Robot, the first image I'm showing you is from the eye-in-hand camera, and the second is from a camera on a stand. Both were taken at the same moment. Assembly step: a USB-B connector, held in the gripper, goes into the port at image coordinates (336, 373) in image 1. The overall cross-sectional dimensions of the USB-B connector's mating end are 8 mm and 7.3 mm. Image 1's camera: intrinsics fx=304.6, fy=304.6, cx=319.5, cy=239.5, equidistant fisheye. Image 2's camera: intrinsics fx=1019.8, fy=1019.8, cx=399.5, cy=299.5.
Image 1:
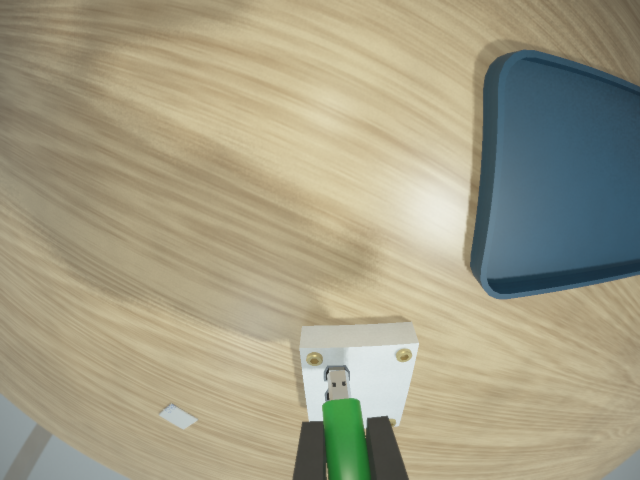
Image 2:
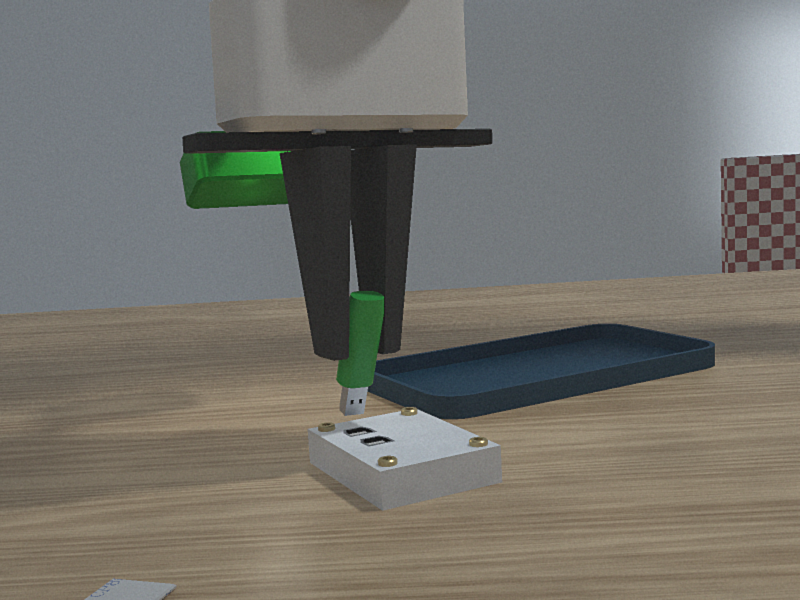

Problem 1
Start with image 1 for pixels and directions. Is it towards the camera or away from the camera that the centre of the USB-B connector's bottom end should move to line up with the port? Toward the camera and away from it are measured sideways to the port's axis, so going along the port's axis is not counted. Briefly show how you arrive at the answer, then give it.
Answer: Image 1: tip at x=337, y=374, port at x=336, y=373
Image 2: tip at x=350, y=410, port at x=358, y=431
Let g be the gap along the axis, d the offset away from image 1's camera, and s the offset to the right in image 1
s ≈ 0.3 mm
In image 1 it looks 0.3 mm out along the axis: 0.76 g + 0.65 d = 0.3
In image 2 it looks 7.9 mm out along the axis: 0.96 g - 0.25 d + 0.11 s = 7.9
Solving: g = 6.4 mm, d = -7.0 mm
So: Away
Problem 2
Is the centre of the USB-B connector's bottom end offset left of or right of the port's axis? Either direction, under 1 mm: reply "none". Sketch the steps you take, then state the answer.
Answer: Tip at x=337, y=374, port at x=336, y=373
Gap along the axis ≈ 6.3 mm
Pushed straight in, it lands at x=337, y=362
Its miss has a component of 0.8 px right
Scale that way ≈ 2.5 px/mm
Offset = 0.8 / 2.5 = 0.3 mm
So: none
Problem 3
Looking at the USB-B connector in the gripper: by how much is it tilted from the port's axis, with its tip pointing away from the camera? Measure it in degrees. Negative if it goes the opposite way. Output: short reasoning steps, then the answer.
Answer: If it were straight, the USB-B connector would be seen about 50° from end-on
It's seen about 66° from end-on
Its rear end leans 66 - 50 = 16° away from the camera, so its tip points towards the camera
So: -16
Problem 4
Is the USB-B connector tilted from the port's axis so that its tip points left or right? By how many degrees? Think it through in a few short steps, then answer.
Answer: Tip at x=337, y=374
30 mm back along its center line: x=346, y=450
If it were straight, that would be at x=338, y=442
The difference has a component of 8.1 px right
At about 3.1 px/mm, that's 8.1 / 3.1 = 2.6 mm
Its rear end leans asin(2.6 / 30) = 5° that way, so its tip points left
So: Left, 5 degrees
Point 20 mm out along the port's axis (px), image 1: x=337, y=413
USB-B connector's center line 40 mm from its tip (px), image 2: x=364, y=312
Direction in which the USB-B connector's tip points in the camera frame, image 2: [-0.15, 0.92, 0.35]
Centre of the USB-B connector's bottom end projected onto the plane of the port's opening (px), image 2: x=351, y=427
